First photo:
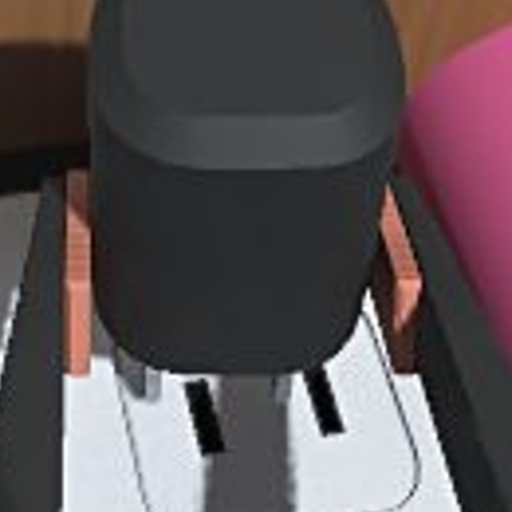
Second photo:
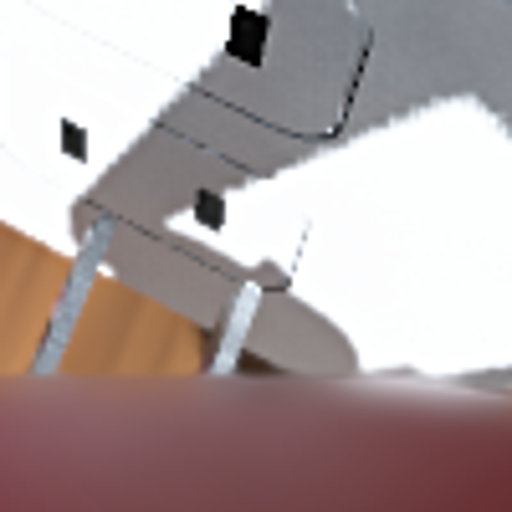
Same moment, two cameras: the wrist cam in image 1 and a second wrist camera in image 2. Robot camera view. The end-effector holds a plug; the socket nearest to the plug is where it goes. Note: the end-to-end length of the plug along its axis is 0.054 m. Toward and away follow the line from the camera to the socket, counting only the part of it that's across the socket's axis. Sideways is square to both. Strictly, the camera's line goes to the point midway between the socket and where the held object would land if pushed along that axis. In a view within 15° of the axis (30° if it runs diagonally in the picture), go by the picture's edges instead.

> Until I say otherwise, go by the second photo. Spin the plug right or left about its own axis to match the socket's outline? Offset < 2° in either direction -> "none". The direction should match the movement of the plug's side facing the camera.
left

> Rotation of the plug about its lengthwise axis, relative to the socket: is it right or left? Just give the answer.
right

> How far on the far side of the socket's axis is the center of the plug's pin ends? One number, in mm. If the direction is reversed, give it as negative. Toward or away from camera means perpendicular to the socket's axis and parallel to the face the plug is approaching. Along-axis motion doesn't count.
+1.5

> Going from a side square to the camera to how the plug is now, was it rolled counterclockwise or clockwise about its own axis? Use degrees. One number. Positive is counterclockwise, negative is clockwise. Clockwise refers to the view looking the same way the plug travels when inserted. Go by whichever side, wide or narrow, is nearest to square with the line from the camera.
-7
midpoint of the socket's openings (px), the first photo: (263, 407)
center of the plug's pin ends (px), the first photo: (214, 373)
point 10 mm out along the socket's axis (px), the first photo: (283, 360)
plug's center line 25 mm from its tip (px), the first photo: (227, 237)
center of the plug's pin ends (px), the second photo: (173, 258)
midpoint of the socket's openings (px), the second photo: (141, 176)
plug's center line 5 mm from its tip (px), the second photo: (151, 314)
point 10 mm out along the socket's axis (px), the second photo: (81, 277)
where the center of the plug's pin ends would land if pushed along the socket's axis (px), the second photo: (197, 216)
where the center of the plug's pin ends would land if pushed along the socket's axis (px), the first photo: (207, 393)
